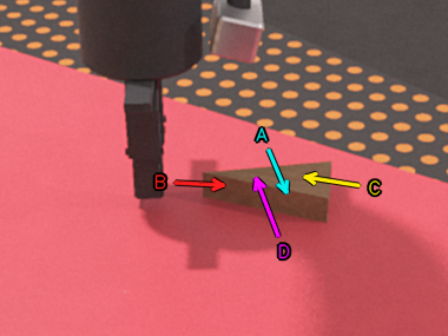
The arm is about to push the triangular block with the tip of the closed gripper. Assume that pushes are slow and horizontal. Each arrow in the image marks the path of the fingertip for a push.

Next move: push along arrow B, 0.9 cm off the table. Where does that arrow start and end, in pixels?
From [175, 182] to [222, 185]

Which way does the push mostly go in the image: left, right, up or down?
right

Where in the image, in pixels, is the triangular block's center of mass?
[287, 189]

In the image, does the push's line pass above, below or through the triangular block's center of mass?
Through it

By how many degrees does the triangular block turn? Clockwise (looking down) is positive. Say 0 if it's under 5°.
0
